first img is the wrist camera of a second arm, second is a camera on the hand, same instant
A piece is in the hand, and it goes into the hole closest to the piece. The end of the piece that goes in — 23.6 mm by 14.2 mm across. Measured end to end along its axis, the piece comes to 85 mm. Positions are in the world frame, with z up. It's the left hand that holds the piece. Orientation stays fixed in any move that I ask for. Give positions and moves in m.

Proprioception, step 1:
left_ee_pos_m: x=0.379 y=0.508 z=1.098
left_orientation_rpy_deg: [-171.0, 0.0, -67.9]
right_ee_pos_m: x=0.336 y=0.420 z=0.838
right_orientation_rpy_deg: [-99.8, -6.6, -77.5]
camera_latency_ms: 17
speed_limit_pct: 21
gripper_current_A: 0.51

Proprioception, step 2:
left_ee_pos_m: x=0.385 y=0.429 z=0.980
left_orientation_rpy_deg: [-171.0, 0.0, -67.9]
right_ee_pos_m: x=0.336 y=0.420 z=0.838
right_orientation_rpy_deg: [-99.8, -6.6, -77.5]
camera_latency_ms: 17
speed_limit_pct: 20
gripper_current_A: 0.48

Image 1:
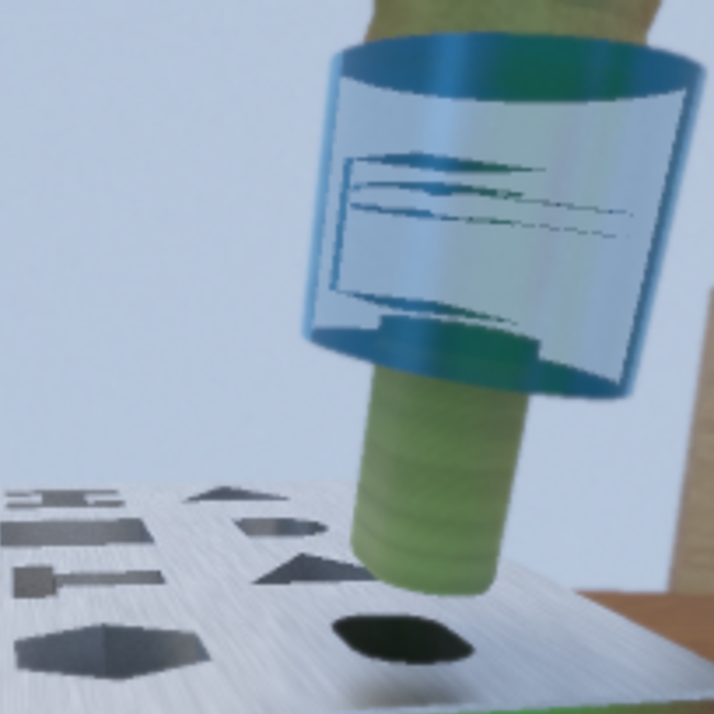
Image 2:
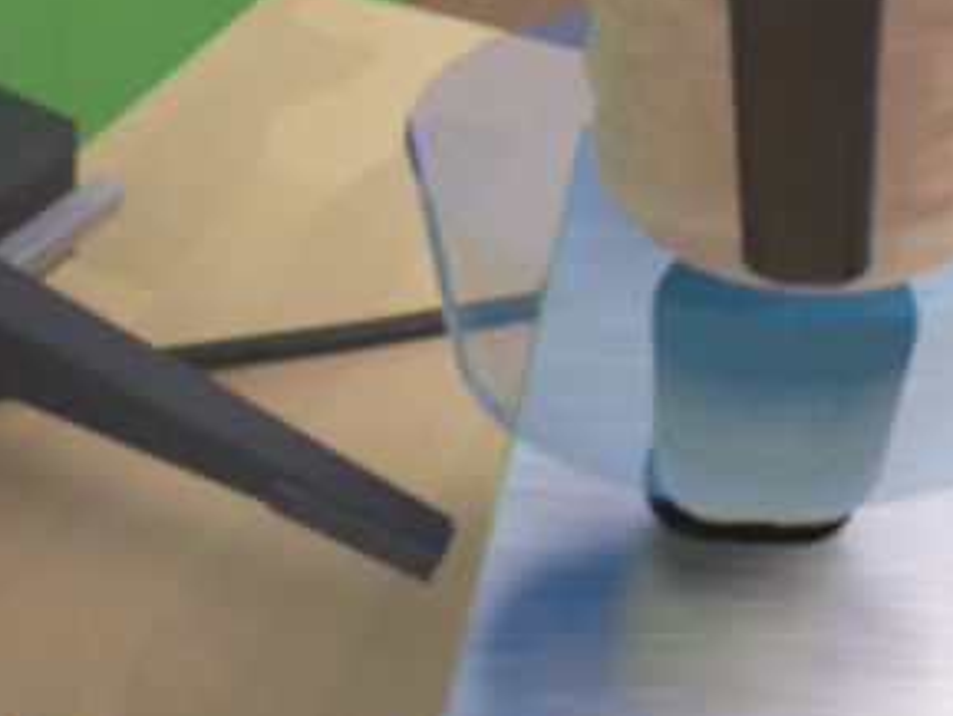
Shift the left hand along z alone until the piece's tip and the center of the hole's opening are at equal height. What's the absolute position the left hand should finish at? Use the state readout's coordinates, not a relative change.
x=0.385 y=0.429 z=0.972
